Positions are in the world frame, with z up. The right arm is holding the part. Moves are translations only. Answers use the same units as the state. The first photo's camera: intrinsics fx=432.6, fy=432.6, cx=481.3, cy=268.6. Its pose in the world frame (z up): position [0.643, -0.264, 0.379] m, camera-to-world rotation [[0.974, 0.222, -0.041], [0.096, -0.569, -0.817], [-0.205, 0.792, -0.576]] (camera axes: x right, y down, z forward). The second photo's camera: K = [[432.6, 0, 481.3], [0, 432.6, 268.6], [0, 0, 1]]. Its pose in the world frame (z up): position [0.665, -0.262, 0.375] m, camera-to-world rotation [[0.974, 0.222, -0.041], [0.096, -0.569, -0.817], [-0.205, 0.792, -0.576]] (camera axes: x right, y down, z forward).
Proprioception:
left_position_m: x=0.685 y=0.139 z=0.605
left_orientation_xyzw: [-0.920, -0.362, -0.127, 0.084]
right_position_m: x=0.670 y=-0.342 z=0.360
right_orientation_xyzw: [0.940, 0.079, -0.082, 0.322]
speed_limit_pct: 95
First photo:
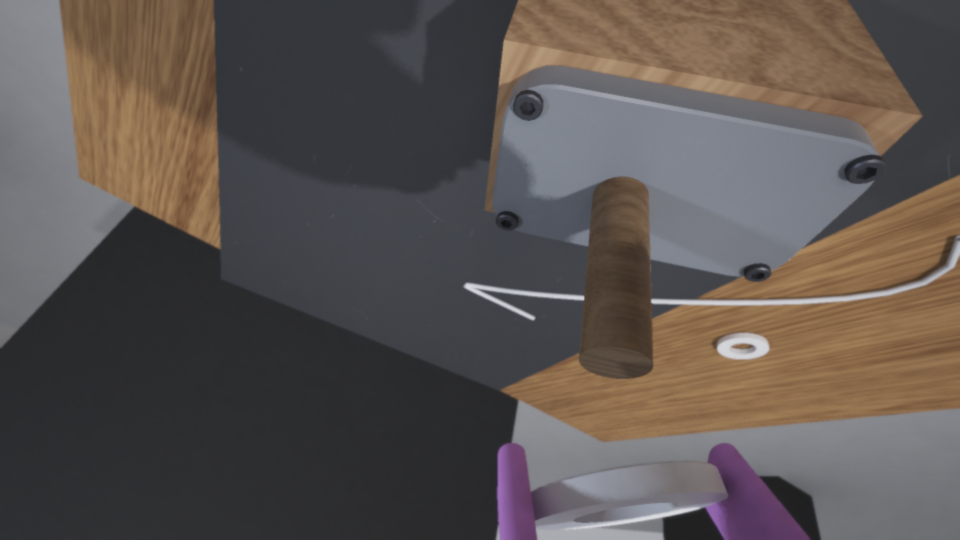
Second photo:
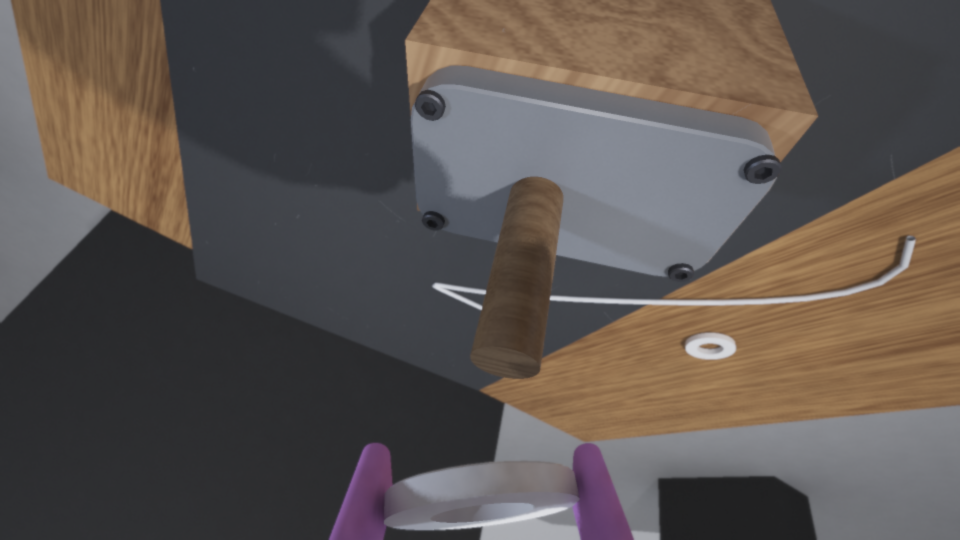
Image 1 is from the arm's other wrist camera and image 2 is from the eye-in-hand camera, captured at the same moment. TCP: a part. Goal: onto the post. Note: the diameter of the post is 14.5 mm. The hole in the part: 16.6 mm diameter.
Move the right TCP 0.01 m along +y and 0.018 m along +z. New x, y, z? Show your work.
Now at x=0.670 y=-0.342 z=0.360
Move by x=0.000 y=0.010 z=0.018
x: 0.670 + 0.000 = 0.670
y: -0.342 + 0.010 = -0.332
z: 0.360 + 0.018 = 0.378
So: x=0.670 y=-0.332 z=0.378
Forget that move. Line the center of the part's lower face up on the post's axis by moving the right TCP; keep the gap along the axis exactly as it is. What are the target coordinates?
x=0.670 y=-0.346 z=0.360
